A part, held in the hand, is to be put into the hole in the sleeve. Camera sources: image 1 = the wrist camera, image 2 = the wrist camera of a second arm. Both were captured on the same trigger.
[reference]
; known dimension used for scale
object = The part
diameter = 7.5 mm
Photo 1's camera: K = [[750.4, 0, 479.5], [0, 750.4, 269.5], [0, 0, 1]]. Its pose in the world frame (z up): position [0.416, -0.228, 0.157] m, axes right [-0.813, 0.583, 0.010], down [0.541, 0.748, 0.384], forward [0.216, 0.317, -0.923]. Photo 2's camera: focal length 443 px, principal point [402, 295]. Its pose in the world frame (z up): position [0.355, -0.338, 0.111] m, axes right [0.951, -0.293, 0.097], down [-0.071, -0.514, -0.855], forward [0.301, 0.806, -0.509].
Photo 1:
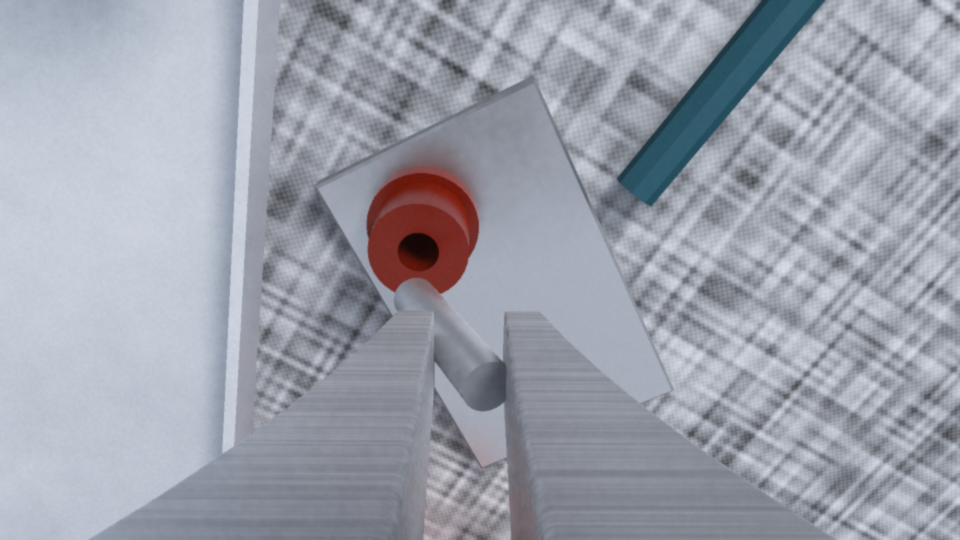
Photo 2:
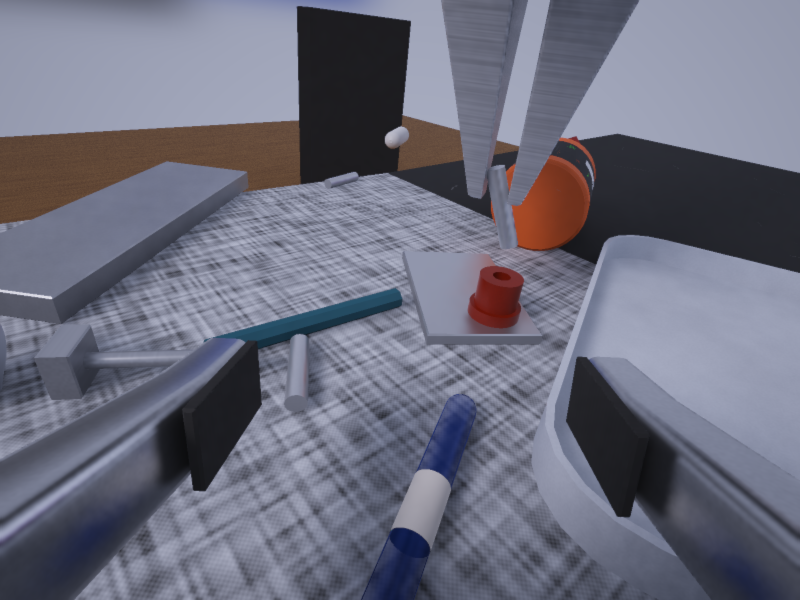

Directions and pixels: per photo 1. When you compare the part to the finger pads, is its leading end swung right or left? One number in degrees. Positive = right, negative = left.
-21.6
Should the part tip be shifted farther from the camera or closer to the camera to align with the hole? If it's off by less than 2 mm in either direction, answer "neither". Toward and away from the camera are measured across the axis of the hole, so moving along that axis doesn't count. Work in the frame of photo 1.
closer
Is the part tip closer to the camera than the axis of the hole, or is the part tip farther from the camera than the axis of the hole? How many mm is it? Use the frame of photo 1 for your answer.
3.4 mm farther
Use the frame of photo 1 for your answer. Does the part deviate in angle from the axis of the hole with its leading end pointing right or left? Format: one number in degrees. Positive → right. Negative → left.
-20.9
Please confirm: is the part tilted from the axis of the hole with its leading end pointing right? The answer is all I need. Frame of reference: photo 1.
no
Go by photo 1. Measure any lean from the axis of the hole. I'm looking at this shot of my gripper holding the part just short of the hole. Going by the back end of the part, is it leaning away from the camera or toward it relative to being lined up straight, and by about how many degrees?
Toward the camera, 5.9°
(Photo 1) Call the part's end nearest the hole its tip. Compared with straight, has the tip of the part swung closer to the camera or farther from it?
farther
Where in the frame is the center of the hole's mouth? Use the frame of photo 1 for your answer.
[418, 252]
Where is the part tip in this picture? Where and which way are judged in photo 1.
[414, 298]
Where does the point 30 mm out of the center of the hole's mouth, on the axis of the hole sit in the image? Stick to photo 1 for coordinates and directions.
[405, 324]
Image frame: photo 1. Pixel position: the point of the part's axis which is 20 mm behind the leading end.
[454, 346]
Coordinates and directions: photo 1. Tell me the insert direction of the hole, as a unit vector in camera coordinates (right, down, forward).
[-0.01, -0.38, 0.92]
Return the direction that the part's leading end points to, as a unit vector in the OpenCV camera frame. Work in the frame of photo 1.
[-0.38, -0.33, 0.87]
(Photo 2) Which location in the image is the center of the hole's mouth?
[501, 276]
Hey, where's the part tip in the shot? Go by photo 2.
[509, 245]
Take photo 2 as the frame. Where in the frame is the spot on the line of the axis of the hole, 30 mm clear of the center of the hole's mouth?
[517, 209]
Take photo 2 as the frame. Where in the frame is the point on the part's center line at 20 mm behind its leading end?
[500, 200]
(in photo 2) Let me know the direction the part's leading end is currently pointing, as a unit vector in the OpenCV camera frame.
[0.27, 0.87, 0.41]
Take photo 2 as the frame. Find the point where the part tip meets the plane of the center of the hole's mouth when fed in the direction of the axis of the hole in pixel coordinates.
[502, 272]
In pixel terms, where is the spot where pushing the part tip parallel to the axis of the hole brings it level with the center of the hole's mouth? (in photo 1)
[419, 269]
